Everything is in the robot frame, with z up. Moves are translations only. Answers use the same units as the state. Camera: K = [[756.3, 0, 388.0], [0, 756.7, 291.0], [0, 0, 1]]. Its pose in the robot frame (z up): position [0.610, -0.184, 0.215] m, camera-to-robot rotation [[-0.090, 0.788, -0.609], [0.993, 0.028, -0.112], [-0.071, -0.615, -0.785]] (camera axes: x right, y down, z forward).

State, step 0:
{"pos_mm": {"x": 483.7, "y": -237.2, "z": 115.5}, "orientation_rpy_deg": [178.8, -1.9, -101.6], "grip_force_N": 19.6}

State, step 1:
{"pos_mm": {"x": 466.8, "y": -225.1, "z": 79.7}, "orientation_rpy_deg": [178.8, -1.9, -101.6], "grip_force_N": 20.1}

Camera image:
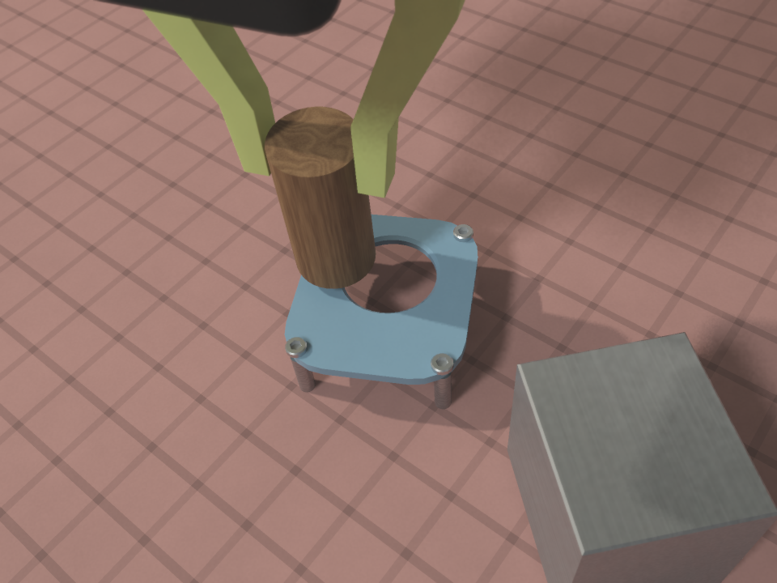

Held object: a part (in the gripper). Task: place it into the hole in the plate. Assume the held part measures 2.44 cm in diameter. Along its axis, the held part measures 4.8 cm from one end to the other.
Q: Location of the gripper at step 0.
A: {"x": 483.7, "y": -237.2, "z": 115.5}

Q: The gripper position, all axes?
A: {"x": 466.8, "y": -225.1, "z": 79.7}

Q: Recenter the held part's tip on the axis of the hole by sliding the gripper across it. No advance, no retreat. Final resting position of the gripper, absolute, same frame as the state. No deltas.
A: {"x": 469.1, "y": -208.8, "z": 79.7}

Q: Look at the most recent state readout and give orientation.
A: [178.8, -1.9, -101.6]
